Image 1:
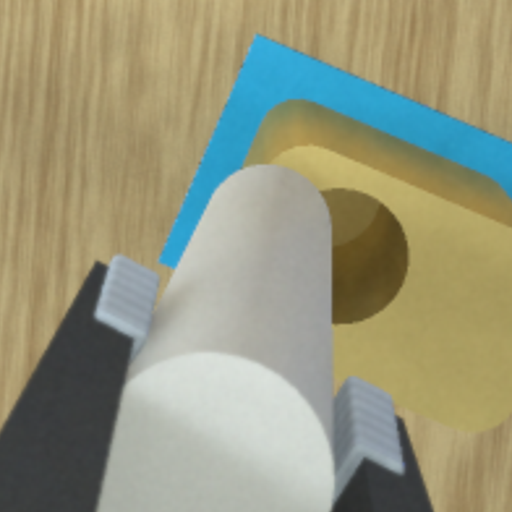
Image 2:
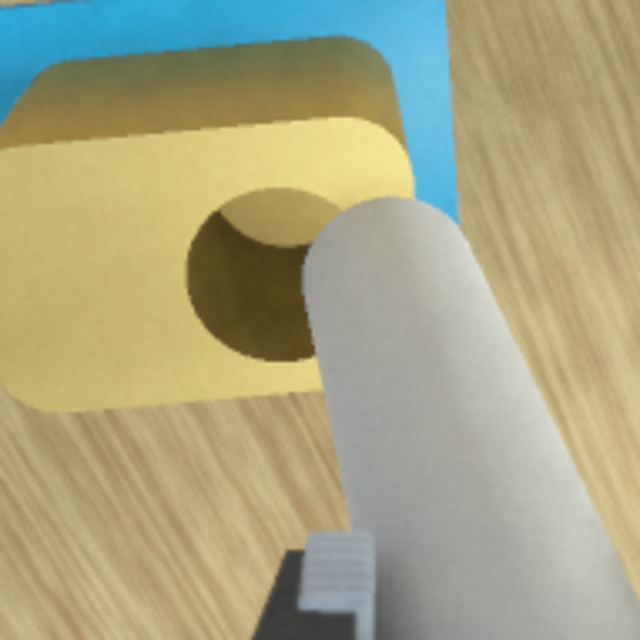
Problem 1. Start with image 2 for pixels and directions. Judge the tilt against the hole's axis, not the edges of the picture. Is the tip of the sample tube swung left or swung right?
It's swung left.
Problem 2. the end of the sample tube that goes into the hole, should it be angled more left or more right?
right
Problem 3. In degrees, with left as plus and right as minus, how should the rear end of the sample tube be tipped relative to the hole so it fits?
+5°
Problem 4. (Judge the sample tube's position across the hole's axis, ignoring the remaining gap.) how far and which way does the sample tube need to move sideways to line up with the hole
16.1 mm left
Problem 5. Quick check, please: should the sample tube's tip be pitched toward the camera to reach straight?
No
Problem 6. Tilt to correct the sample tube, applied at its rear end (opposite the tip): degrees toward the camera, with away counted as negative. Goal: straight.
2°
